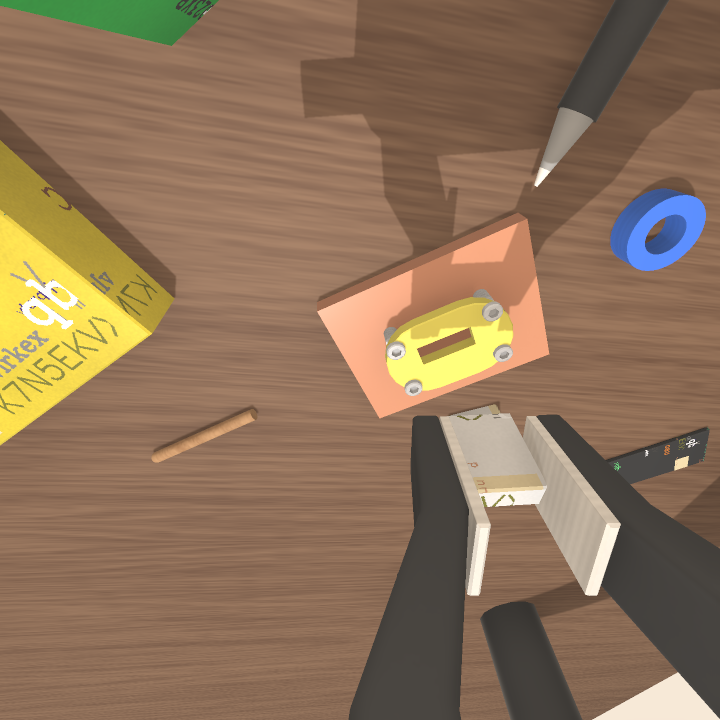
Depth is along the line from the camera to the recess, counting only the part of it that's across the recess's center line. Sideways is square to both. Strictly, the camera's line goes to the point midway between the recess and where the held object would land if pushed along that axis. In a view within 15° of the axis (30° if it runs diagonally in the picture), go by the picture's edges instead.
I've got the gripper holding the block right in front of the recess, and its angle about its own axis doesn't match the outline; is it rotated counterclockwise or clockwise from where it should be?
It's rotated 23° clockwise from where it should be.
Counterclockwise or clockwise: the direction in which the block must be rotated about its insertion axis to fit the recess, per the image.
counterclockwise
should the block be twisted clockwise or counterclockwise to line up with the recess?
counterclockwise
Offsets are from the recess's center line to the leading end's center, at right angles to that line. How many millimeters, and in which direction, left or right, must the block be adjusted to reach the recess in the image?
2 mm, right
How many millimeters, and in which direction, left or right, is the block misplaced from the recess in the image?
2 mm, left
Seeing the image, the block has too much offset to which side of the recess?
The left
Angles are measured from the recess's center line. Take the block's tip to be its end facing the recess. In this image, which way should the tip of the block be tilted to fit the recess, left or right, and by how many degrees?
Left, 2 degrees
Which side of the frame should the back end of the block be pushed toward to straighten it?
Right
